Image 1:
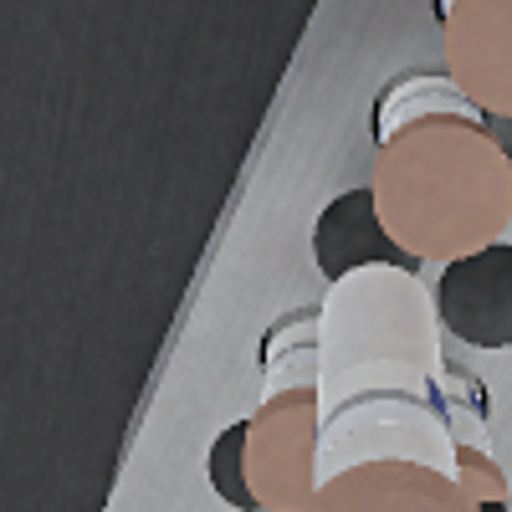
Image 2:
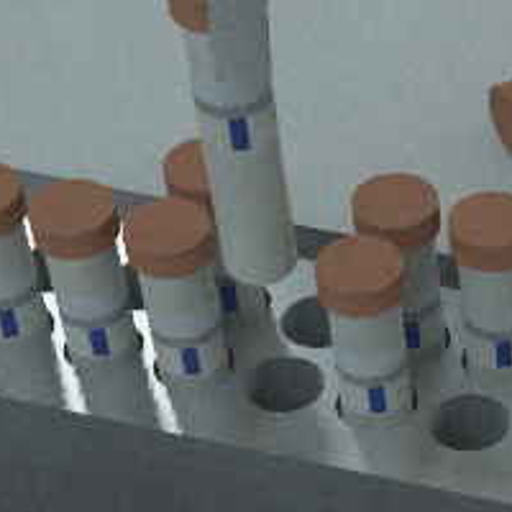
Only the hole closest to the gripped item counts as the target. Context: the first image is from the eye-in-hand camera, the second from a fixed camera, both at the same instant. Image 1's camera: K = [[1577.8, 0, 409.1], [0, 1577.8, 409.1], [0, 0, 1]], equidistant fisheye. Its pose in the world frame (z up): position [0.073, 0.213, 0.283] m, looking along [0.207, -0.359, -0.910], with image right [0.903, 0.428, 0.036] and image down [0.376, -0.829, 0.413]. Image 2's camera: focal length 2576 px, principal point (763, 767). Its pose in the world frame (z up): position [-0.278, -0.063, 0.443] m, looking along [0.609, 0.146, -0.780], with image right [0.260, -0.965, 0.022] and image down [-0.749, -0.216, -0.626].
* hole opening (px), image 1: (370, 242)
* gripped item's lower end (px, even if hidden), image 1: (377, 314)
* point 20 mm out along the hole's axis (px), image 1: (372, 284)
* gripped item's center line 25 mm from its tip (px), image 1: (381, 386)
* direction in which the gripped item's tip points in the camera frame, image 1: [-0.04, -0.41, 0.91]
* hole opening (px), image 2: (284, 384)
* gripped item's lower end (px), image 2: (261, 263)
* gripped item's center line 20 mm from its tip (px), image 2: (249, 188)
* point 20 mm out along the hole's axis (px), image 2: (273, 315)
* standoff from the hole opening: 34 mm
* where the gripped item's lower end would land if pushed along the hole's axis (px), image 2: (281, 382)
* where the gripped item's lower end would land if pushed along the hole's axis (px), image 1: (374, 237)
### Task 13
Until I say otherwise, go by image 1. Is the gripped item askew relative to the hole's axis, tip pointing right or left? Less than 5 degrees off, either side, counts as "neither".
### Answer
neither
